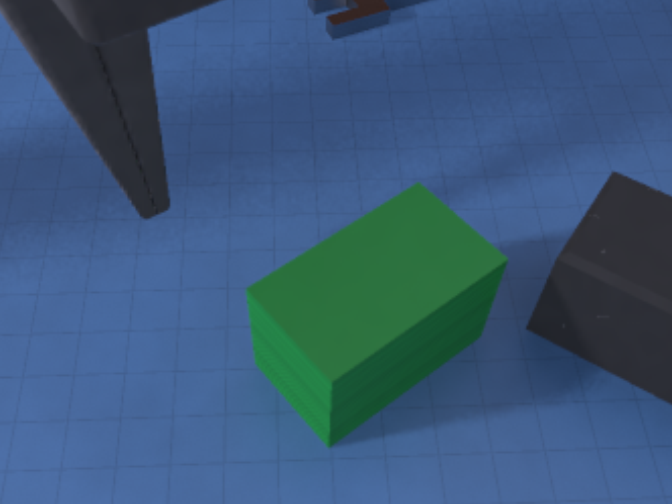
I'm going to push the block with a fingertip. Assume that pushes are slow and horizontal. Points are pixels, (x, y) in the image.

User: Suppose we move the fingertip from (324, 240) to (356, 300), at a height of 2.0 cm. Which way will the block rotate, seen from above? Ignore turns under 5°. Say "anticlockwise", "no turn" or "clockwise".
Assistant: no turn
